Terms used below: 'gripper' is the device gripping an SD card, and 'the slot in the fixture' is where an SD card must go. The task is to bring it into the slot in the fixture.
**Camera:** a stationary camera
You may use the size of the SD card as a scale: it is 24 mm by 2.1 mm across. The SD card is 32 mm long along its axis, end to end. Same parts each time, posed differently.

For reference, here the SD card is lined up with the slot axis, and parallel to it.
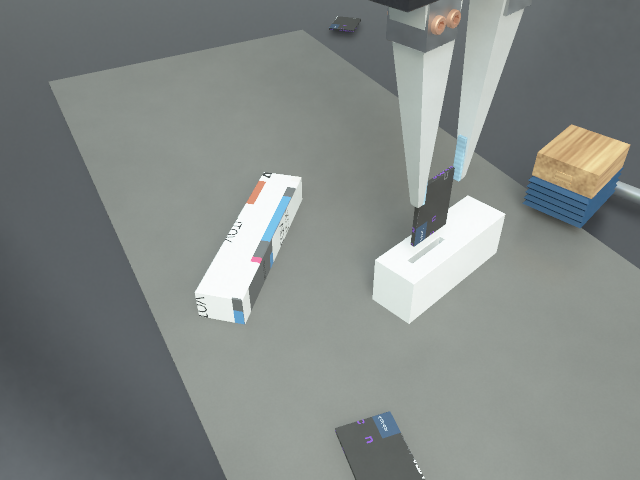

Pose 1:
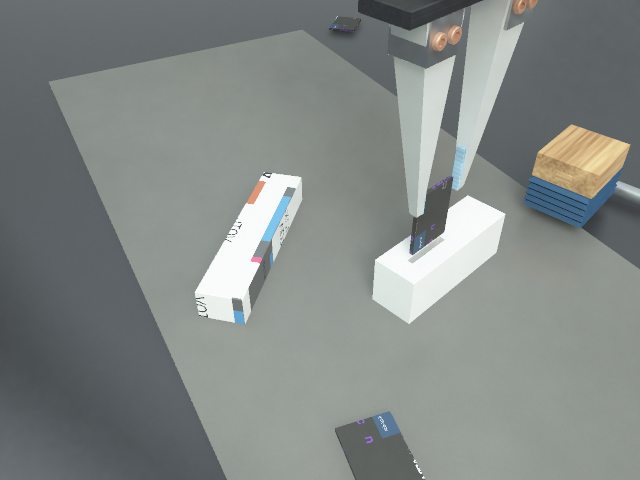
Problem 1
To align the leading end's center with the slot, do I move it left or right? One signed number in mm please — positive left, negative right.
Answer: -0.1
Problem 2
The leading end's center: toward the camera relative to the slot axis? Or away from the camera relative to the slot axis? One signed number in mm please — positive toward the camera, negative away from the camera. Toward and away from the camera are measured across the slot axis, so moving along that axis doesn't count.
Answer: 0.4
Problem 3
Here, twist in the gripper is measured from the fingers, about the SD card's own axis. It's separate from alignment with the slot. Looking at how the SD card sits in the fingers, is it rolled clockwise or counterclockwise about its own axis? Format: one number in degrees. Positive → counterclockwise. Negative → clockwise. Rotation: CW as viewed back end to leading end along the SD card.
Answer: 0.0
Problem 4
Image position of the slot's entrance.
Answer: [426, 249]
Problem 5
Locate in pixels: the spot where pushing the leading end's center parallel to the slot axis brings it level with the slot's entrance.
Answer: [426, 249]

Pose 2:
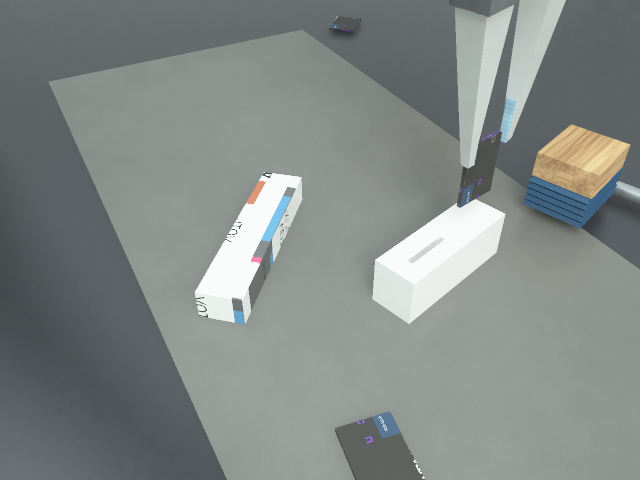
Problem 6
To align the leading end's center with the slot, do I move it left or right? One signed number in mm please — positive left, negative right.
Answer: 18.1
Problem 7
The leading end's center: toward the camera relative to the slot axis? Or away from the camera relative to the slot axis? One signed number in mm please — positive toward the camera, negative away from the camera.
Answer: -25.3
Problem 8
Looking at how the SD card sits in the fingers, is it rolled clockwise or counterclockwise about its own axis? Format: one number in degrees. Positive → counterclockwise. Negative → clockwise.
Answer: -2.3
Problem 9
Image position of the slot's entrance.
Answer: [426, 249]
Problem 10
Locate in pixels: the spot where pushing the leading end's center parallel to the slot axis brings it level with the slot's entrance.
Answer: [469, 223]

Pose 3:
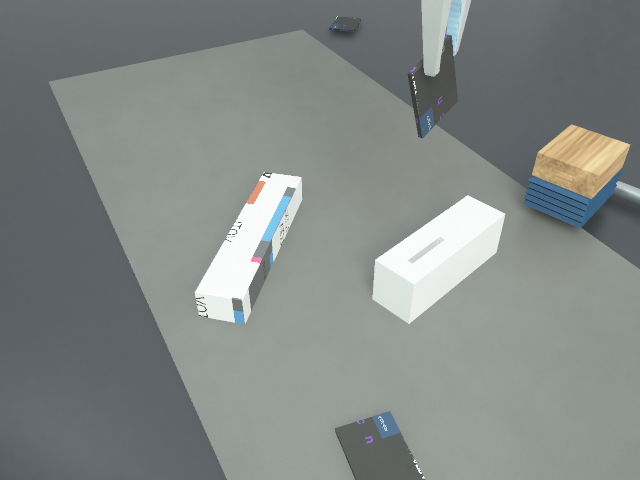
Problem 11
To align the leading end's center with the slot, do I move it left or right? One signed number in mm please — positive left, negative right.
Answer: -2.4
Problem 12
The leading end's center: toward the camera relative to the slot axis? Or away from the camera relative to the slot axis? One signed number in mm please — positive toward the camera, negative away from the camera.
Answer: 1.4
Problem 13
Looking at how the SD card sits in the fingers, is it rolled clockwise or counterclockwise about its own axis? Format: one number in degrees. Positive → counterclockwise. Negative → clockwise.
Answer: -15.6
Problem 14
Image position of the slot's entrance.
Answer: [426, 249]
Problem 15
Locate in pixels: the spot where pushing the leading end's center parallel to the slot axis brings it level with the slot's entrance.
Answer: [421, 250]

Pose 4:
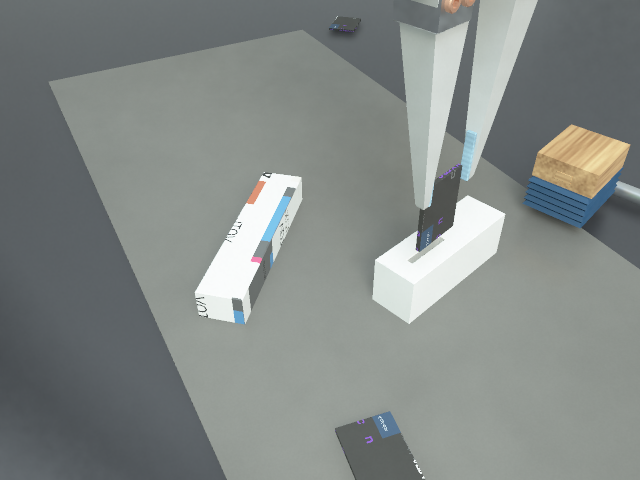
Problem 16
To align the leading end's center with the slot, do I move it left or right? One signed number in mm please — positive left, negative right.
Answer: 2.9
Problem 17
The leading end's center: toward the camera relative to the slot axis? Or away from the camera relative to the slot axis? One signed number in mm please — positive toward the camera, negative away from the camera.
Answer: 17.4
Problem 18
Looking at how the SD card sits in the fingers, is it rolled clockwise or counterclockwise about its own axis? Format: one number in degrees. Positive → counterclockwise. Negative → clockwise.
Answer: 0.0
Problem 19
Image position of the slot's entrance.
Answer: [426, 249]
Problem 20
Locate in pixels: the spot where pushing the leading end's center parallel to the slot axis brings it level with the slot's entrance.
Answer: [429, 274]

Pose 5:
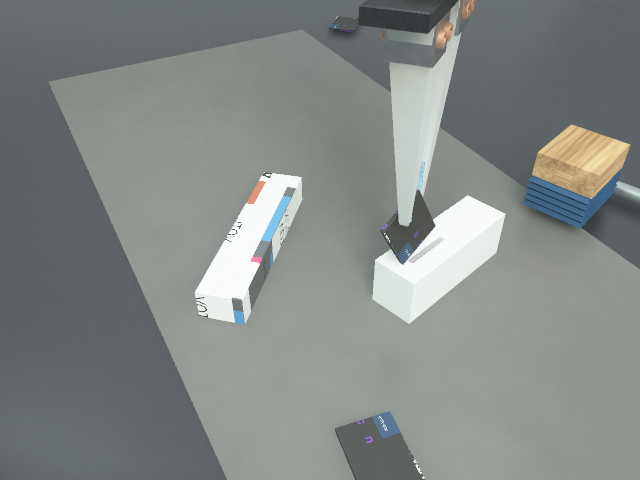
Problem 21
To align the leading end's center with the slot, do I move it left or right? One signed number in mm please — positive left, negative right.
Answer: -4.2
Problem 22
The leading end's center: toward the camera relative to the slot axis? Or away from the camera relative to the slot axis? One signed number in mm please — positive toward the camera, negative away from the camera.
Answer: 5.9
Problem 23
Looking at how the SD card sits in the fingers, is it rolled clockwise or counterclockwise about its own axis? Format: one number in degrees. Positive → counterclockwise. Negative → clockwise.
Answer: -29.1
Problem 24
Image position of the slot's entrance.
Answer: [426, 249]
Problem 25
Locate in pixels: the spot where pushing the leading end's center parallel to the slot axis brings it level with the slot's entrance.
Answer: [416, 256]
